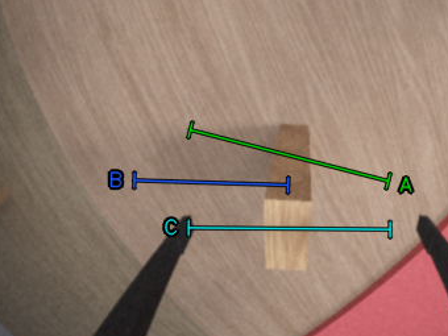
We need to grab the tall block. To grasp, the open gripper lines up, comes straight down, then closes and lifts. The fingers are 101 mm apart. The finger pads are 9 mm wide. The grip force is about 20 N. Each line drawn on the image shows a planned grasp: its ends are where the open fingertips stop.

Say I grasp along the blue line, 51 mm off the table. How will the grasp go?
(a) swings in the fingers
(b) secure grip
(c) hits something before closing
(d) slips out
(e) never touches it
c
